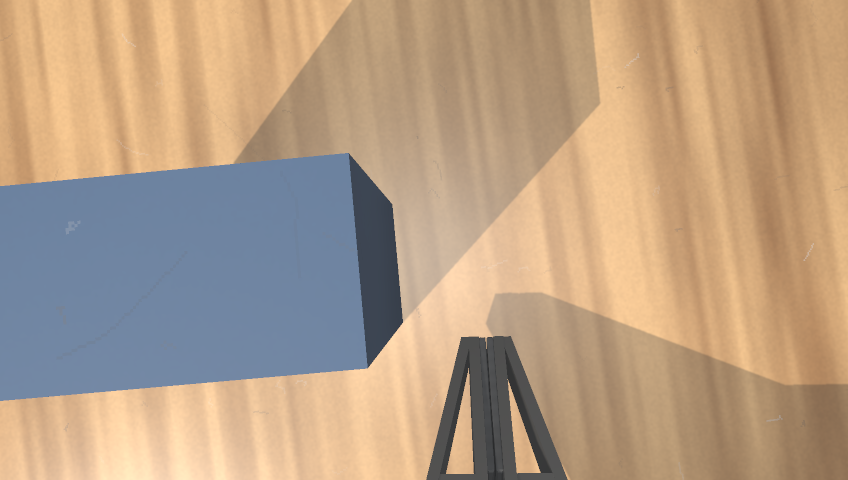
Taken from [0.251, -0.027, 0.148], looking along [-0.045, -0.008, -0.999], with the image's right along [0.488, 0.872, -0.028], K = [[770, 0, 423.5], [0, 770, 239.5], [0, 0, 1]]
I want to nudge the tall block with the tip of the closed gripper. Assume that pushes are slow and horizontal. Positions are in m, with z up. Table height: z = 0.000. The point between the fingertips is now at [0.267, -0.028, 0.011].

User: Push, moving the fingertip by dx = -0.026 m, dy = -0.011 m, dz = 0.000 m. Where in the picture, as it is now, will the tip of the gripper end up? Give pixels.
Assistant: [359, 247]

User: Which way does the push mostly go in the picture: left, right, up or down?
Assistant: left

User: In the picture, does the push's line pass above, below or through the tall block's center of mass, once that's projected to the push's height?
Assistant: Above it

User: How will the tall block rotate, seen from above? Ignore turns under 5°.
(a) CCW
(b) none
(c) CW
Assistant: a
